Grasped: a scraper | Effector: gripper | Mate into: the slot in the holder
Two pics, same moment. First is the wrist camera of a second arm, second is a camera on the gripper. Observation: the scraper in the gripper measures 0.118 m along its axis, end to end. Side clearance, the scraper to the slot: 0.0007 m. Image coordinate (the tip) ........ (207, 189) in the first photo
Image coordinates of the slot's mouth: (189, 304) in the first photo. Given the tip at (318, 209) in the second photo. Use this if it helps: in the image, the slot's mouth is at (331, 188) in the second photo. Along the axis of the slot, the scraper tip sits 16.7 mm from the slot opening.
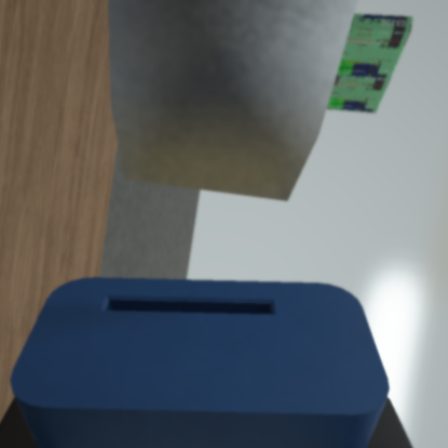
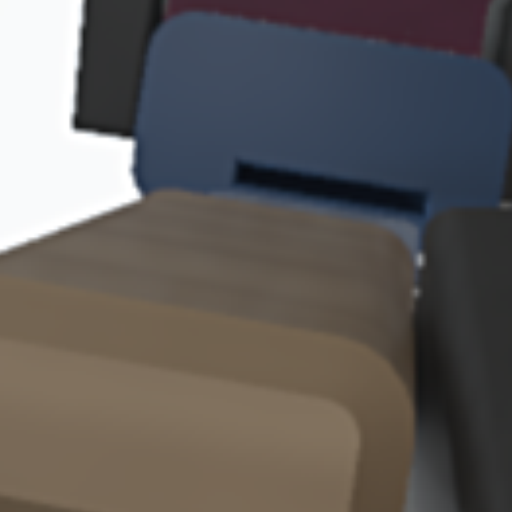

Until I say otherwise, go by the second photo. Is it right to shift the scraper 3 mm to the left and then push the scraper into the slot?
Not yet. That move goes the wrong way. Tilt the scraper's back end 6° to the right and 3° toward the bottom of the picture, pivoting on its tip. Move the scraper 3 mm to the right. Then guide it straight in.
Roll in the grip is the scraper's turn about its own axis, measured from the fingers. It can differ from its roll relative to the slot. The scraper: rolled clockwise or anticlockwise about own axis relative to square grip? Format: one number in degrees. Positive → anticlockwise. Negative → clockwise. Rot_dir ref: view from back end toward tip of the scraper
-9
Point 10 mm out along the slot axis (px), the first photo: (187, 242)
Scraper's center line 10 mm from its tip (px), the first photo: (219, 98)
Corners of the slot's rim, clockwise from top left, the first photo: (108, 297), (270, 301), (272, 312), (104, 308)
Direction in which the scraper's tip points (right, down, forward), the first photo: [-0.14, 0.72, 0.68]
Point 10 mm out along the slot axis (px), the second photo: (337, 198)
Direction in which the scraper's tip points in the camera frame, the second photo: [0.11, 0.09, 0.99]
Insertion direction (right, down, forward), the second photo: [0.00, 0.04, 1.00]
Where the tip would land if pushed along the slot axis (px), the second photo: (310, 192)
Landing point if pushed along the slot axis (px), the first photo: (206, 301)
